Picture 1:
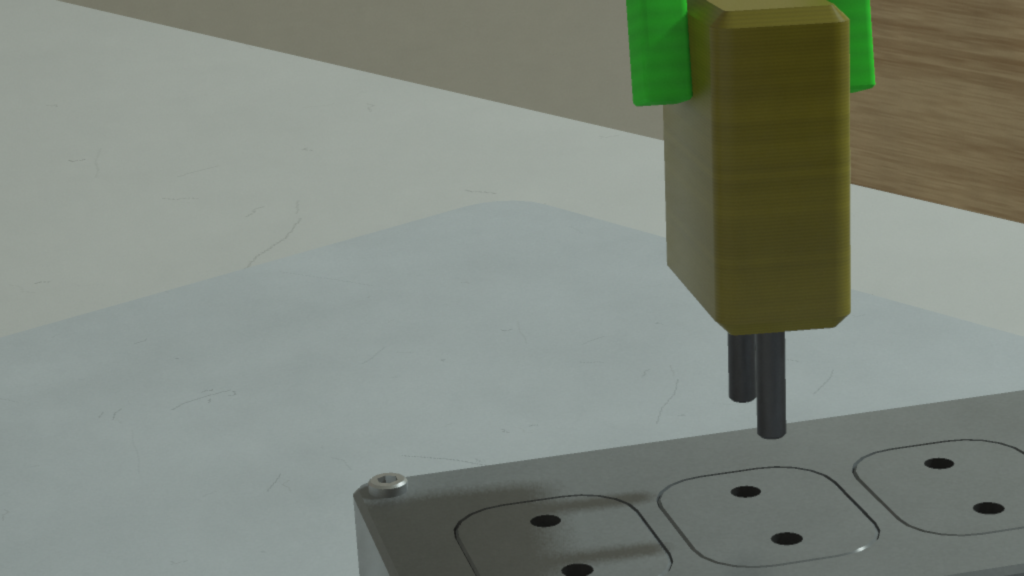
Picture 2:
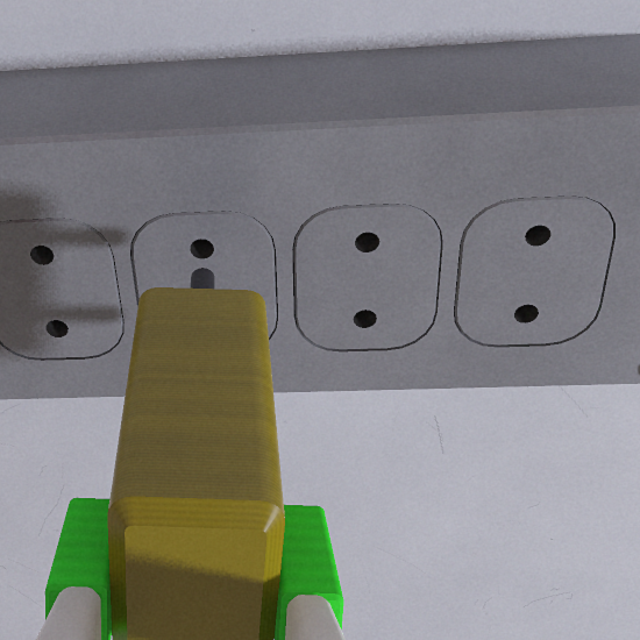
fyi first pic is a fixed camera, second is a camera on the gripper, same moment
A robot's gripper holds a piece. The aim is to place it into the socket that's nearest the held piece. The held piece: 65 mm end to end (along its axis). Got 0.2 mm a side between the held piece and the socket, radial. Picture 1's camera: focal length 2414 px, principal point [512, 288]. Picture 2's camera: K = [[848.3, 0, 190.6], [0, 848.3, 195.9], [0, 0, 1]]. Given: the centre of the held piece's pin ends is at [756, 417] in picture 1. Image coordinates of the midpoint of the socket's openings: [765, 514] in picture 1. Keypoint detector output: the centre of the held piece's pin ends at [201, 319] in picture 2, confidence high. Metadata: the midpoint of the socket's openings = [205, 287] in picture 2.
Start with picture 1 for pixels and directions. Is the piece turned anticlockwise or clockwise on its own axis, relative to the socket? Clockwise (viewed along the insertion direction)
Clockwise
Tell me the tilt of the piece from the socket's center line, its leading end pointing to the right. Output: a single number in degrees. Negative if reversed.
0
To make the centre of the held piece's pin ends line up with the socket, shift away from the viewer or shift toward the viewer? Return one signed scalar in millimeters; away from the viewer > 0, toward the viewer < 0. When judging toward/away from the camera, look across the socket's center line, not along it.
-3
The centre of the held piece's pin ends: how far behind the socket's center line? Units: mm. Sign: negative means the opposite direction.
3
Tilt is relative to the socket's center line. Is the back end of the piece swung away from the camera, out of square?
Yes
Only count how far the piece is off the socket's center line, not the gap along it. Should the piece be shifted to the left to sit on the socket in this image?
No
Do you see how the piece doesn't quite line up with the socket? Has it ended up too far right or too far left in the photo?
It's ended up too far left.
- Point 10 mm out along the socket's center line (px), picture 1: [764, 454]
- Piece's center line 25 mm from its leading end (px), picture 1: [754, 258]
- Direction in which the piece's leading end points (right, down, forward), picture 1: [0.04, 0.97, 0.25]
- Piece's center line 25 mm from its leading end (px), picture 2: [199, 409]
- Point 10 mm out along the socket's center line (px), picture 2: [203, 318]
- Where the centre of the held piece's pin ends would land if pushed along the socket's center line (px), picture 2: [204, 273]
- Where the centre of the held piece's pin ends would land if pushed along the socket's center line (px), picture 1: [758, 506]
